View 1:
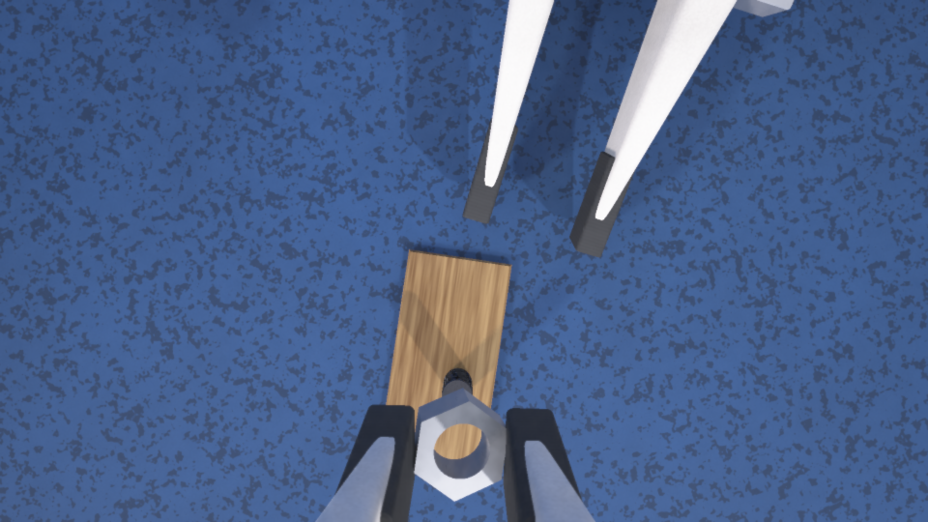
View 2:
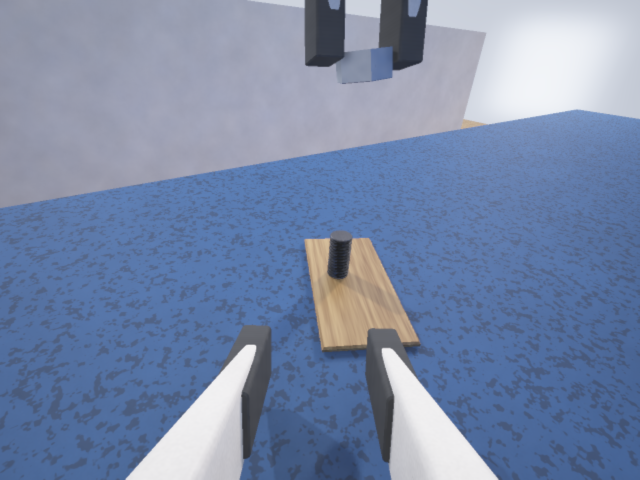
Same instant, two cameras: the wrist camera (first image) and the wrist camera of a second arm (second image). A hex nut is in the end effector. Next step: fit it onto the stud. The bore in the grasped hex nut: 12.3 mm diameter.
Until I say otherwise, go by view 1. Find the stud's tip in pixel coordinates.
[457, 394]

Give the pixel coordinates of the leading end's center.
[455, 433]

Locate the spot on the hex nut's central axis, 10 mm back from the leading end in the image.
[461, 451]

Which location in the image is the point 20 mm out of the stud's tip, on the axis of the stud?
[456, 408]

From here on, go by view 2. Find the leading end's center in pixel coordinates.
[363, 80]

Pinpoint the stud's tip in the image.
[341, 235]

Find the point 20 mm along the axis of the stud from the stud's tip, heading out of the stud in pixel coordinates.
[345, 200]

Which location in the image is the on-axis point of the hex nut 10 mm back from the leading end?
[362, 50]

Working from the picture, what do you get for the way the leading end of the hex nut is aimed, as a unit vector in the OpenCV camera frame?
[0.10, 0.87, 0.48]

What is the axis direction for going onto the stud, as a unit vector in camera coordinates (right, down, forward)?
[-0.06, 0.86, 0.52]

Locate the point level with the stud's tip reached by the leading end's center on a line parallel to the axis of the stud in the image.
[345, 242]

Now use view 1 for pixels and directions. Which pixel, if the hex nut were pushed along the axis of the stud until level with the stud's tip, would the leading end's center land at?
[458, 374]

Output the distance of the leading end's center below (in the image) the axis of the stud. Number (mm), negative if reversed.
-7.6

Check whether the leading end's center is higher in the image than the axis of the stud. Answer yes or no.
yes

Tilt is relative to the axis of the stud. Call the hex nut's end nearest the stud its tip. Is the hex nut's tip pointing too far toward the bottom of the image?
No

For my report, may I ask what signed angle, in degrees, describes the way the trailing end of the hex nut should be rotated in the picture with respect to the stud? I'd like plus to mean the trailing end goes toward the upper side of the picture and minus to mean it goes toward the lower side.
+5°

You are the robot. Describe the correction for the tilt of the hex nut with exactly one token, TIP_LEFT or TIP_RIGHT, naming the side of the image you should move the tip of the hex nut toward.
TIP_RIGHT

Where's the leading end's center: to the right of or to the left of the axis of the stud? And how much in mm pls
0.5 mm right

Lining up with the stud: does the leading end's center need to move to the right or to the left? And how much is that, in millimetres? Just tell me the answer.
0.5 mm left

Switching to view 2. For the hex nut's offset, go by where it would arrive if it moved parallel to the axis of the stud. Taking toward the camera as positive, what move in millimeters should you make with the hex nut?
-7.2 mm

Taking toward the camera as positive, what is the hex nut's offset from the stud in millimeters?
7.2 mm

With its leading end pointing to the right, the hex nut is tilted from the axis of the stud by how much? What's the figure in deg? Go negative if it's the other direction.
9

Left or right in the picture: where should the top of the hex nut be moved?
Right
